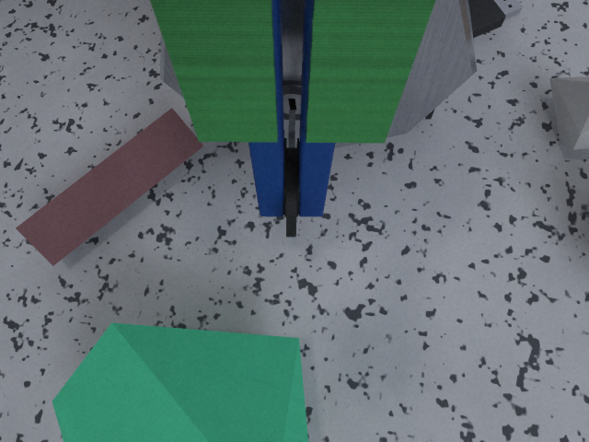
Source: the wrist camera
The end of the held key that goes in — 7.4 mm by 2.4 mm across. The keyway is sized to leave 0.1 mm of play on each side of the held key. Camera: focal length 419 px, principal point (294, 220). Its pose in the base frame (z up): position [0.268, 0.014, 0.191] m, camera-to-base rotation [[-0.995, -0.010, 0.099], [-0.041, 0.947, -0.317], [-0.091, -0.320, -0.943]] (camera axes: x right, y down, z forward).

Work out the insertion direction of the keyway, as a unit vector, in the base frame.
[0.00, -1.00, 0.00]
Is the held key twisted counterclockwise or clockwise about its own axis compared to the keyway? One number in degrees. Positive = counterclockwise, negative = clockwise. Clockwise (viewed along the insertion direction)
-6
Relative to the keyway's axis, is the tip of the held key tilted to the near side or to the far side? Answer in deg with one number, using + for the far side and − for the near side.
5
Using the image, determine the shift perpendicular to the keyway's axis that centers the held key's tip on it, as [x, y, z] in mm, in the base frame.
[-0.1, 0.0, 0.0]
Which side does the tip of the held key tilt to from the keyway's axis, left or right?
left
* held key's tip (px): (292, 111)
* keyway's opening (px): (292, 104)
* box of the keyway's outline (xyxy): [288, 98, 296, 110]
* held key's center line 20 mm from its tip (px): (291, 157)
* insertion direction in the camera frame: [0.04, -0.95, 0.32]
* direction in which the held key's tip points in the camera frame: [0.00, -0.92, 0.40]
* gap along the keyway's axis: 0.0032 m
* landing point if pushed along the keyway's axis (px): (292, 104)
